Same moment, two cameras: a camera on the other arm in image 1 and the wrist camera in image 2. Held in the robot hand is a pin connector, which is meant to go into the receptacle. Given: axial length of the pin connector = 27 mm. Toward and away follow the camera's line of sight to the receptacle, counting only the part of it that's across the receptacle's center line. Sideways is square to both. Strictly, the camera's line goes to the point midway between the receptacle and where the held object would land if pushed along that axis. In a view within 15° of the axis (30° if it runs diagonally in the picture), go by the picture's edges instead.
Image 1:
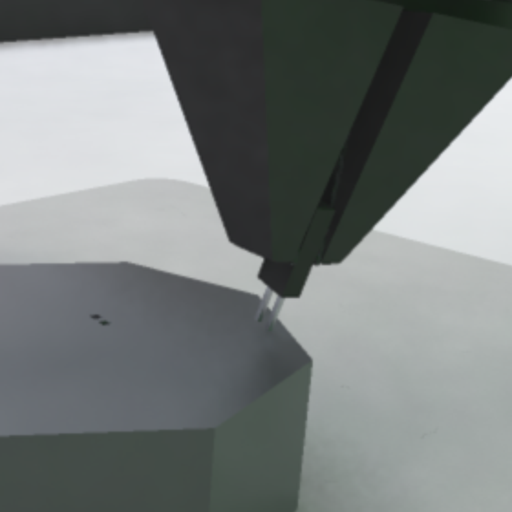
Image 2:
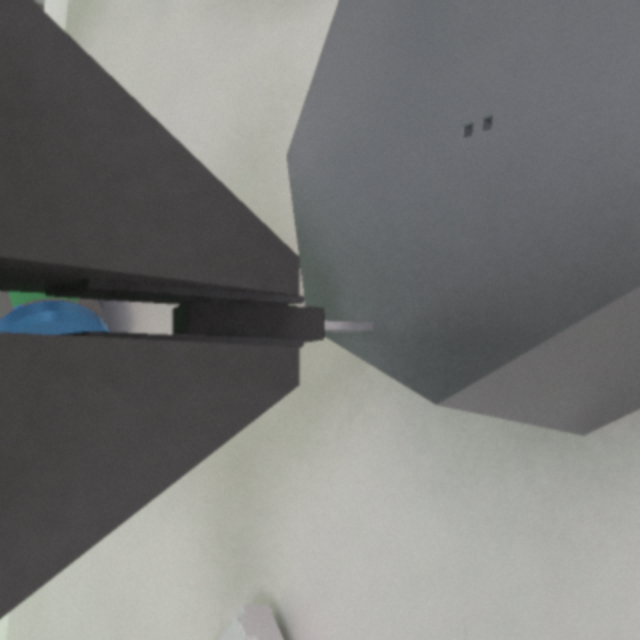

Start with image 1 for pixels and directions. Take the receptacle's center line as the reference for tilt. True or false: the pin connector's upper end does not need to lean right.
true
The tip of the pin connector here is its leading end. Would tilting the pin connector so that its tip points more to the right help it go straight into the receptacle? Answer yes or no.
yes
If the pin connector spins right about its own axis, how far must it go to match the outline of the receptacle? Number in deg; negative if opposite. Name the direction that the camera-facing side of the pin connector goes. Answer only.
2
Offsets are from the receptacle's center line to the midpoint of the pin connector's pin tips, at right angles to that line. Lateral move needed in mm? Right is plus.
-31.6 mm
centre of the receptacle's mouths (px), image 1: (100, 319)
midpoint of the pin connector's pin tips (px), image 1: (263, 325)
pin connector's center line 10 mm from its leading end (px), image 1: (280, 280)
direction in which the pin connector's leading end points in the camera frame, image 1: [-0.25, 0.87, 0.42]
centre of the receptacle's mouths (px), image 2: (476, 127)
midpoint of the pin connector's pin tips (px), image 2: (366, 327)
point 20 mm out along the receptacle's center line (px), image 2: (359, 67)
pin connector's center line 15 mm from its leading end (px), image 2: (267, 324)
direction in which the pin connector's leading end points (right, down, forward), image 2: [0.87, 0.00, 0.49]
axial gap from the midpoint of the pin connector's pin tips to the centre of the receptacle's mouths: 0.0007 m
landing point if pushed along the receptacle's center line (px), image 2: (369, 328)
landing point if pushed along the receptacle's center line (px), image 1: (262, 328)
